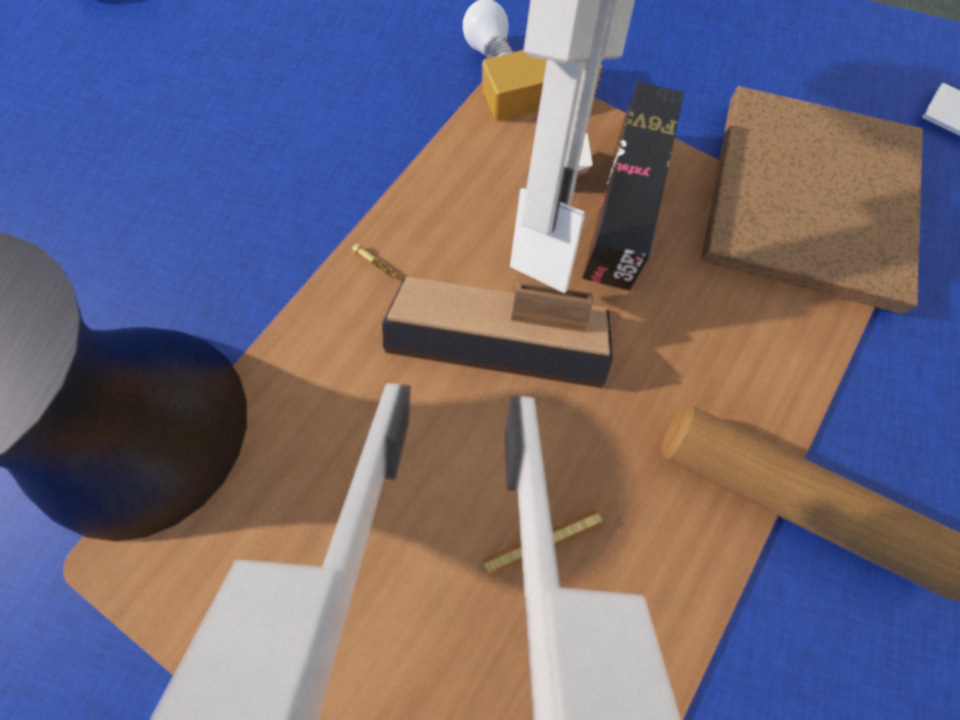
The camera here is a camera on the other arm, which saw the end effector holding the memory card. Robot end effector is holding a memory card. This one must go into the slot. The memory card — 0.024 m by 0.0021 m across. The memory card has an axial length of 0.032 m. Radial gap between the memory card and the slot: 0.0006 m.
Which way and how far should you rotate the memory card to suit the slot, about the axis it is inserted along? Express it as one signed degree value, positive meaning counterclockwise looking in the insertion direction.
+28°
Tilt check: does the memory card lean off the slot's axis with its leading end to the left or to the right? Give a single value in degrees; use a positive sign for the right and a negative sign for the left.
0
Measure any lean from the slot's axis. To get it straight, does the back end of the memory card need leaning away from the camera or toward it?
Away from the camera
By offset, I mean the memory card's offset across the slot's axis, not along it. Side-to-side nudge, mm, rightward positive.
6.9 mm
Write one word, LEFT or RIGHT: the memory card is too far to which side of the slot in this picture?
LEFT
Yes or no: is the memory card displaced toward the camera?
No
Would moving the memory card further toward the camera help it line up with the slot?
Yes
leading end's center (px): (538, 278)
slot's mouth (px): (554, 291)
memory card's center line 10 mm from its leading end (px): (542, 255)
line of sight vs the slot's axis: 59°
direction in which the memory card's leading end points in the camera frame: [-0.07, 0.70, 0.71]
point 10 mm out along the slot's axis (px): (559, 268)
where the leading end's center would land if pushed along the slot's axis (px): (537, 283)
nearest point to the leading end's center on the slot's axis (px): (555, 286)
